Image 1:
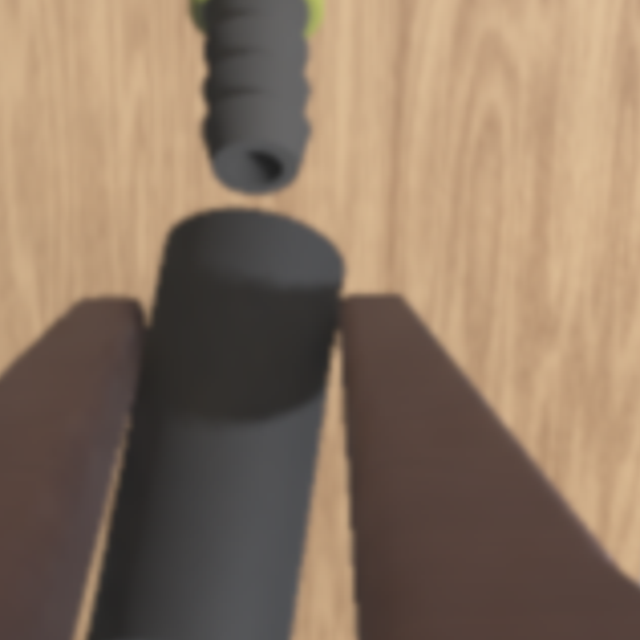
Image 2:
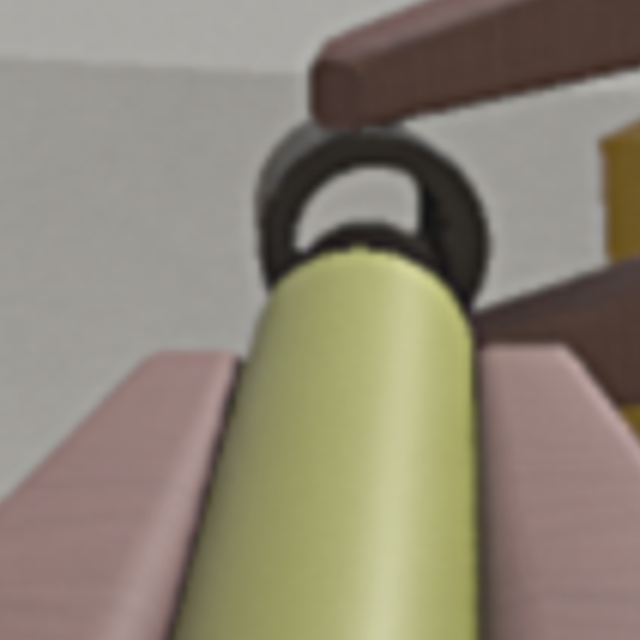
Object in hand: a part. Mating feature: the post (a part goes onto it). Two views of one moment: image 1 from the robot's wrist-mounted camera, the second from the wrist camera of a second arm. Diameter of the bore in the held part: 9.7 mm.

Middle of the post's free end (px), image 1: (255, 168)
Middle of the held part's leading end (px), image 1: (255, 255)
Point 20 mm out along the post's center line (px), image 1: (254, 375)
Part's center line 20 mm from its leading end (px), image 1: (216, 483)
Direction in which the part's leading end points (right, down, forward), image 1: [0.12, -0.87, 0.47]
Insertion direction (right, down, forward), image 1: [-0.03, -0.84, 0.54]
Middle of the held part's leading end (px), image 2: (375, 246)
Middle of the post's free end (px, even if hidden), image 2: (369, 281)
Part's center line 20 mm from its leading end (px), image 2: (361, 223)
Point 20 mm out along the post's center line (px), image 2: (377, 208)
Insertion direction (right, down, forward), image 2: [0.03, 0.27, -0.96]
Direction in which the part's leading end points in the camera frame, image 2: [0.10, 0.13, -0.99]
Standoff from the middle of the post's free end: 9 mm
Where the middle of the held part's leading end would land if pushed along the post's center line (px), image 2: (371, 280)
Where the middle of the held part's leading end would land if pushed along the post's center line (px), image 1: (255, 168)

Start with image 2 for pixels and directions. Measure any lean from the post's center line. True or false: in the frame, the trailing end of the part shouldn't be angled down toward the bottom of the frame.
True

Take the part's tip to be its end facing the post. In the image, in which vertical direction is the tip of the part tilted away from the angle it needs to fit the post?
Up

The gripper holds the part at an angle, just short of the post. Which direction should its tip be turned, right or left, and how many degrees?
Left, 4 degrees

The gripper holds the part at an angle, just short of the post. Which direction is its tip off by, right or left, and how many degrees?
Right, 4 degrees

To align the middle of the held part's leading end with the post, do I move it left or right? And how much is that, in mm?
0 mm
